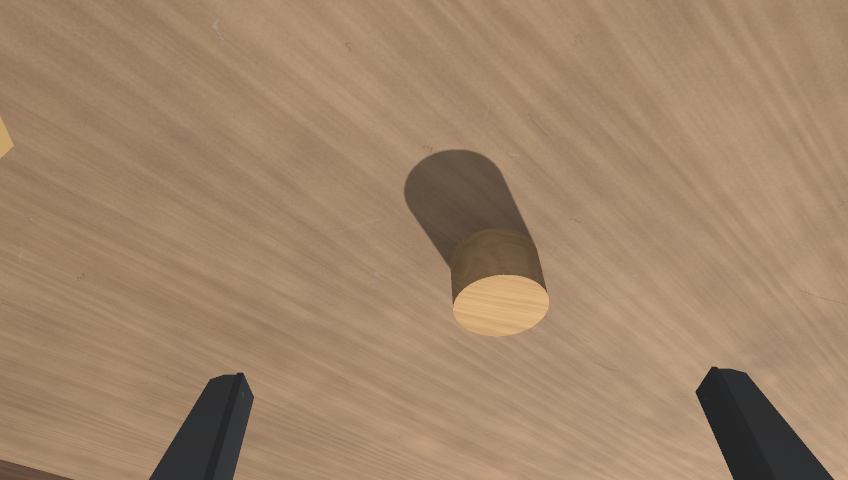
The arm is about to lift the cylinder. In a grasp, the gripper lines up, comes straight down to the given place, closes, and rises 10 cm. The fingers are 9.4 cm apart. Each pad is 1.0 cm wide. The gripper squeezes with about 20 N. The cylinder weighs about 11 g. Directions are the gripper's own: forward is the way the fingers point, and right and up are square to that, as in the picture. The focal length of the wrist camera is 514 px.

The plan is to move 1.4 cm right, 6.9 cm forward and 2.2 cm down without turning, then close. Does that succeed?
No.

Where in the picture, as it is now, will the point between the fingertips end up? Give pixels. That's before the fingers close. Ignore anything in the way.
[498, 235]

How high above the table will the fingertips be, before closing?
0.8 cm

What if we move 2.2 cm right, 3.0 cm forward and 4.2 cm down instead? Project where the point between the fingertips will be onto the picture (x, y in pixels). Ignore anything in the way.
[533, 370]

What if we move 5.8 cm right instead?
[757, 378]

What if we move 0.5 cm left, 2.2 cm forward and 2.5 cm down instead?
[445, 360]

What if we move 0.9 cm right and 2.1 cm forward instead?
[505, 304]

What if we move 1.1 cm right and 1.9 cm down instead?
[519, 425]

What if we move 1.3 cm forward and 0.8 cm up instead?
[473, 309]
